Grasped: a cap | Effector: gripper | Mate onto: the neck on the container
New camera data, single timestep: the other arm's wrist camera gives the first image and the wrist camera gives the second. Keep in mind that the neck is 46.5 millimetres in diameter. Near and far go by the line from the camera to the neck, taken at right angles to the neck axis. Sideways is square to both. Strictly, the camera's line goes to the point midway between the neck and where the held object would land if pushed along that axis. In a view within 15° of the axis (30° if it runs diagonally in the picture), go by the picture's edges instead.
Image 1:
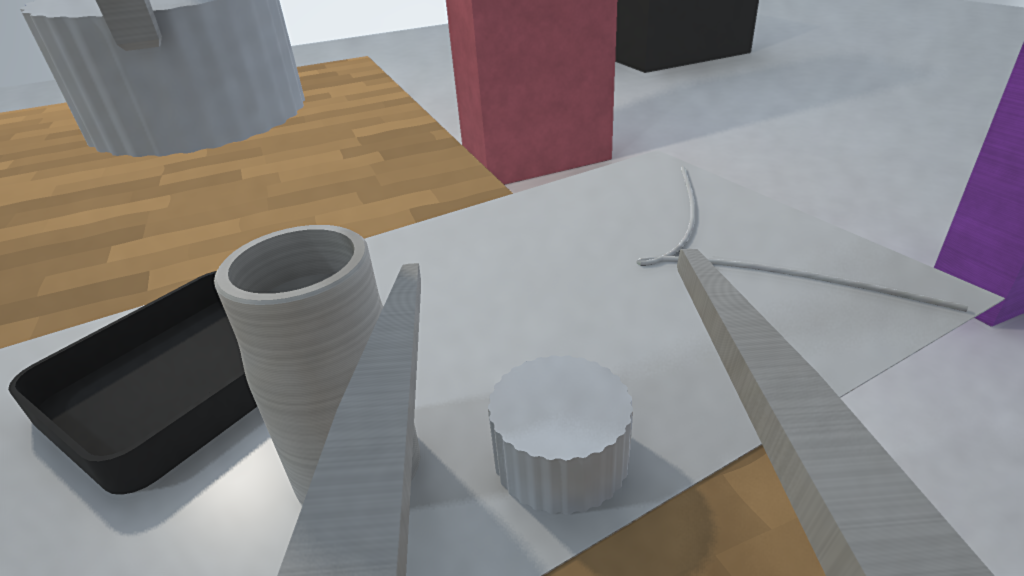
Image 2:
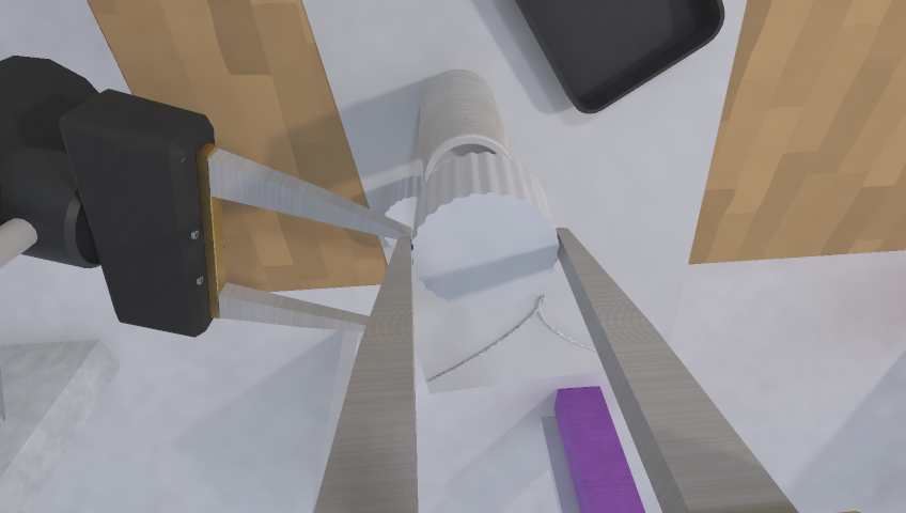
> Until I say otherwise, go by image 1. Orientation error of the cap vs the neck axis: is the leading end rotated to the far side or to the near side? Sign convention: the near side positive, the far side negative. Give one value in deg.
-3
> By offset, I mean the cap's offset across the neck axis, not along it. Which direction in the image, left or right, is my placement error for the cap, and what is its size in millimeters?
Left, 10.9 mm
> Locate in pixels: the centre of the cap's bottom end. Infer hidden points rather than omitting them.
[200, 114]
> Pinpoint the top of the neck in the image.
[292, 258]
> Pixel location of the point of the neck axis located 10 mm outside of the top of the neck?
[283, 230]
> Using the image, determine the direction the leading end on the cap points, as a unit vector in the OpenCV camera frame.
[0.04, 0.80, 0.60]
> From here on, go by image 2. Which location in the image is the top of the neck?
[469, 178]
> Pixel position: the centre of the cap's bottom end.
[480, 211]
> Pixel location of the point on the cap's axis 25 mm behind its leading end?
[484, 248]
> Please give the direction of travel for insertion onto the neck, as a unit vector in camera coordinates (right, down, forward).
[-0.05, -0.63, 0.78]
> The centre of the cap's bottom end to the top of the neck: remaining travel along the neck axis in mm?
47.1 mm
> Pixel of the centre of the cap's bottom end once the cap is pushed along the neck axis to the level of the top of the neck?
[470, 158]
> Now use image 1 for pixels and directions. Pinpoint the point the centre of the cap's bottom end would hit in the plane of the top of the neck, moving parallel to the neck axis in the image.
[255, 266]
